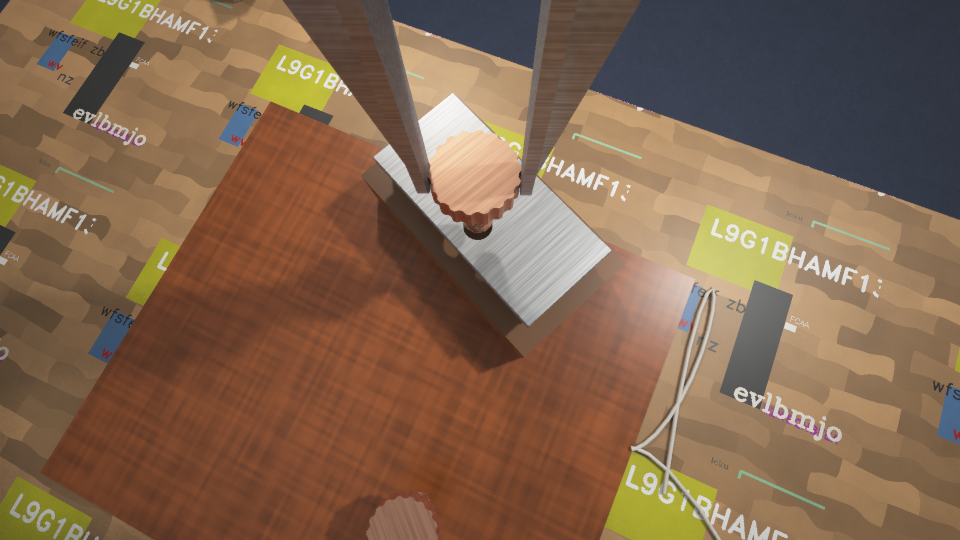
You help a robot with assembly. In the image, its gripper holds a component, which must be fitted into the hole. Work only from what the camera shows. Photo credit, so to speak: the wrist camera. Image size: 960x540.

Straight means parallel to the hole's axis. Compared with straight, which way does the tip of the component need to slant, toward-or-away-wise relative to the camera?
Away from the camera
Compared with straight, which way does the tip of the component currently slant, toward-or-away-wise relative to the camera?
Toward the camera
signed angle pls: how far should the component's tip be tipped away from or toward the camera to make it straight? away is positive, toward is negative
+4°
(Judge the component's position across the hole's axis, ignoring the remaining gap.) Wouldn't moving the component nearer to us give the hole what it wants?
No
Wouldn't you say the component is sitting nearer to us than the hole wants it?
Yes
